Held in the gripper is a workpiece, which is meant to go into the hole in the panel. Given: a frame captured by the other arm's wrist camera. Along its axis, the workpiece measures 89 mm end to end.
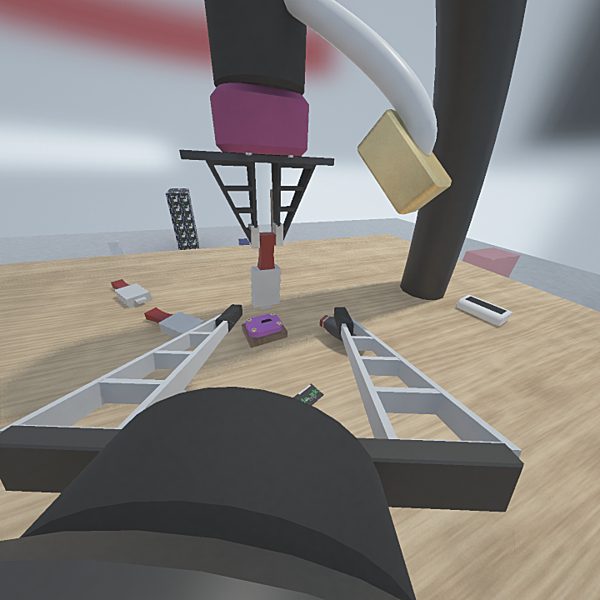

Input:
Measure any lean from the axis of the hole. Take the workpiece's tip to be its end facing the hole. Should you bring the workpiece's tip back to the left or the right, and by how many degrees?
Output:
The right, 3.1°
